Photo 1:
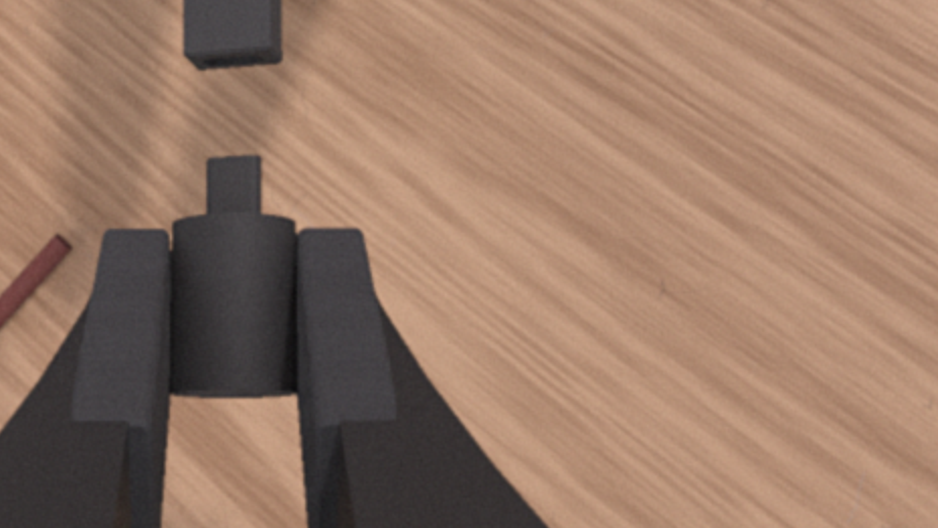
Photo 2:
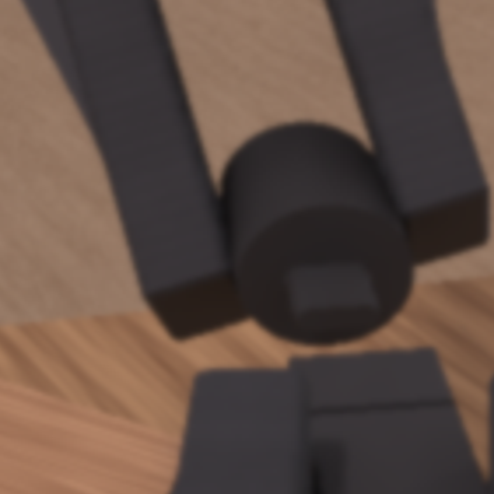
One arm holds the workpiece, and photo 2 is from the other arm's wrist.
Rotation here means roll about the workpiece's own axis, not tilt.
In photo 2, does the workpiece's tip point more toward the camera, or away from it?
Toward
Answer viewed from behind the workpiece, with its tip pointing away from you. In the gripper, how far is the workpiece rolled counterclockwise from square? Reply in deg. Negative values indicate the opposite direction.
15
